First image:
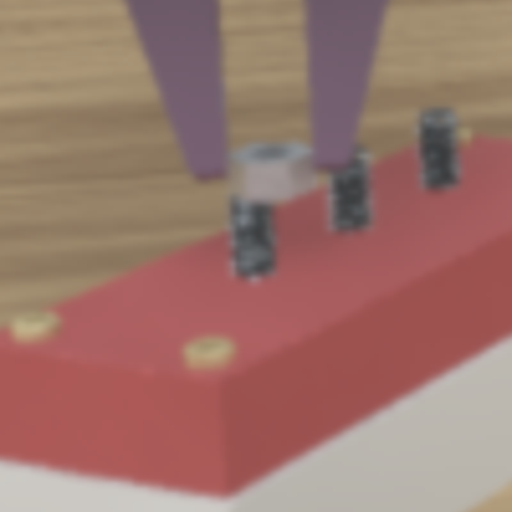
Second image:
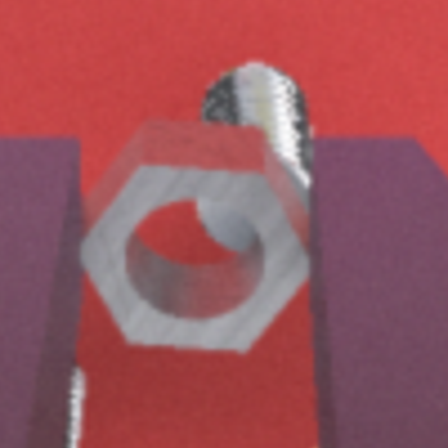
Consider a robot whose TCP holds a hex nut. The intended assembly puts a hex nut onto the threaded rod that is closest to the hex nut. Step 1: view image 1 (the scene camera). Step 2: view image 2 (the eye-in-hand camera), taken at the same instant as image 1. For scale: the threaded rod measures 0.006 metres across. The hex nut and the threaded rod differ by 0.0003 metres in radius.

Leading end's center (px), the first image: [273, 191]
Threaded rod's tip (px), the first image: [249, 194]
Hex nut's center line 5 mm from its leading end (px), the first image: [270, 153]
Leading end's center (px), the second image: [196, 207]
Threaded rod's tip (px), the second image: [256, 206]
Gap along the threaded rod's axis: 0 mm
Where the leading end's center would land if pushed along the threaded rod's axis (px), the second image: [196, 206]
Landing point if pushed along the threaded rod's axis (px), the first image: [273, 192]
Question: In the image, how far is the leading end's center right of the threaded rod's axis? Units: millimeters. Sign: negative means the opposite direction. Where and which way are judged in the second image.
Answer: -3
